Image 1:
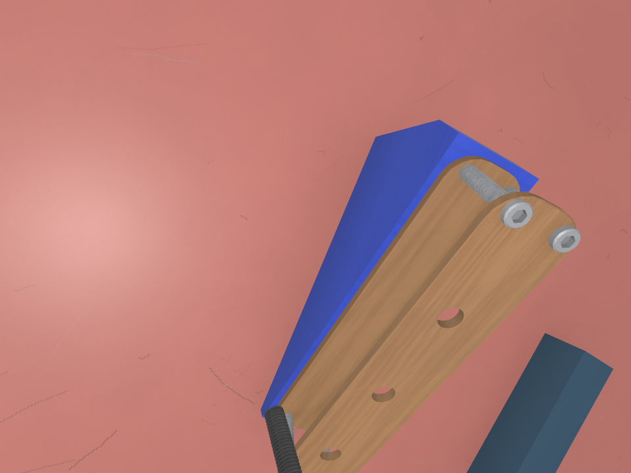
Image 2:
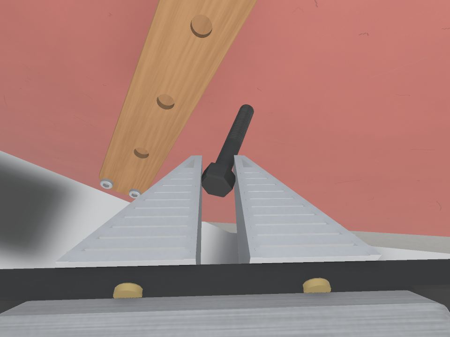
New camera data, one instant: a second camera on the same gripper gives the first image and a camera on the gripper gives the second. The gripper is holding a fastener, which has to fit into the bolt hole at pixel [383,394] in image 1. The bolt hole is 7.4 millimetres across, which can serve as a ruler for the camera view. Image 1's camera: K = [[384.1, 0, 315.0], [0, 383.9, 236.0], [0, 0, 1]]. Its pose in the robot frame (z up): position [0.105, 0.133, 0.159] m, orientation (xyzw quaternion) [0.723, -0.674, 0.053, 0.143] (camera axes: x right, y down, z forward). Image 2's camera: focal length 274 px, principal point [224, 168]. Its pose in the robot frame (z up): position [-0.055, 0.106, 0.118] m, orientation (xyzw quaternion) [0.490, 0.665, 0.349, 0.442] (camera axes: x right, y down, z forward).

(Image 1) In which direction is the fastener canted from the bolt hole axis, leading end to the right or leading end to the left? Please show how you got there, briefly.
Leading end at [273, 412]
10 mm back along its center line: [282, 442]
If it were straight, that would be at [273, 444]
The difference has a component of 8.6 px to the right
At about 3.64 px/mm, that's 8.6 / 3.64 = 2.4 mm
Its tail end leans asin(2.4 / 10) = 14° that way, so its leading end points to the left
Answer: left

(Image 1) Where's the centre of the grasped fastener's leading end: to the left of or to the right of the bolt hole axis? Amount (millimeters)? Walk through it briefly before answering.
Leading end at [273, 412], bolt hole at [383, 394]
Gap along the axis ≈ 3.1 mm
Pushed straight in, it lands at [274, 402]
Its miss has a component of 109.7 px to the left
Scale that way ≈ 3.25 px/mm
Offset = 109.7 / 3.25 = 33.8 mm
Answer: left, 33.8 mm
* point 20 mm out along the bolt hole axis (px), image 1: [401, 459]
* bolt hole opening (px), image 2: [165, 102]
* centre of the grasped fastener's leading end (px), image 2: [247, 110]
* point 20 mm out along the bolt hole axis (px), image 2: [154, 132]
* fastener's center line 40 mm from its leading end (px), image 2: [217, 181]
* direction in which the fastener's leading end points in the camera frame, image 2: [0.28, -0.69, 0.67]
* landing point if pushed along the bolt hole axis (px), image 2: [246, 106]
